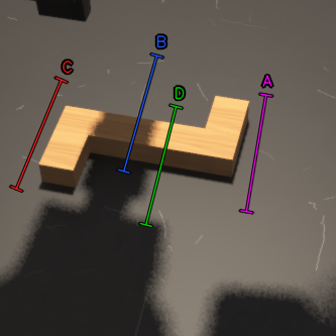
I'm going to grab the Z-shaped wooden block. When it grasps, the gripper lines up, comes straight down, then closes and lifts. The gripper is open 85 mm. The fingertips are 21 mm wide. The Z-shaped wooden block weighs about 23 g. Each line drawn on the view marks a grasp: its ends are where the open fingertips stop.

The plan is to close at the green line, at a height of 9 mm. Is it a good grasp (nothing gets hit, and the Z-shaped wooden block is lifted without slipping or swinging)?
Yes.
